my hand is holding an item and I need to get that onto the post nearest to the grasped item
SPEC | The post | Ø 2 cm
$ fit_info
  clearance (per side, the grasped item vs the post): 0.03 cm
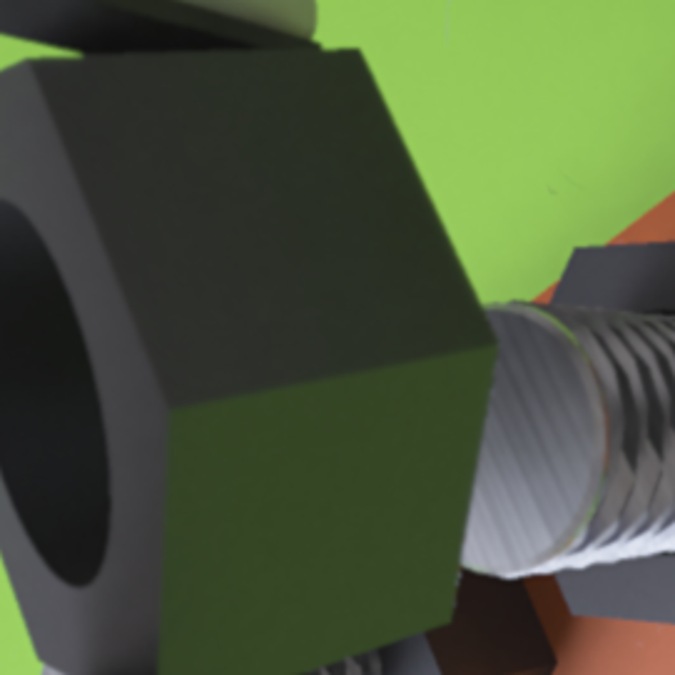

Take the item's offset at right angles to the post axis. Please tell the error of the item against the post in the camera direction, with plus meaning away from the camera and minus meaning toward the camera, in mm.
-1 mm
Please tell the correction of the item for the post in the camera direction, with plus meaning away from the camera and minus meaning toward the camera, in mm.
+1 mm
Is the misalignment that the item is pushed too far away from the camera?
No
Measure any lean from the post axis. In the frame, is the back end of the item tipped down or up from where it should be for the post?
down
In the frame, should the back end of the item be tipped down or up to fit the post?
up
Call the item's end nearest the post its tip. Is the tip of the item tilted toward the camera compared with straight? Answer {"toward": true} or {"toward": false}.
{"toward": true}
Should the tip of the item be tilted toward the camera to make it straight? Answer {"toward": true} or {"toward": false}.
{"toward": false}
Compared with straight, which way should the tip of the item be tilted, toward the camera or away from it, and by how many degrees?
Away from the camera, 17.4°
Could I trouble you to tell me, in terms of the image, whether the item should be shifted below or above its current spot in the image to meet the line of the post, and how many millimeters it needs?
Below, 6 mm
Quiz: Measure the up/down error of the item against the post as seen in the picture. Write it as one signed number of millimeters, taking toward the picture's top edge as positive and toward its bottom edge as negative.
+6 mm
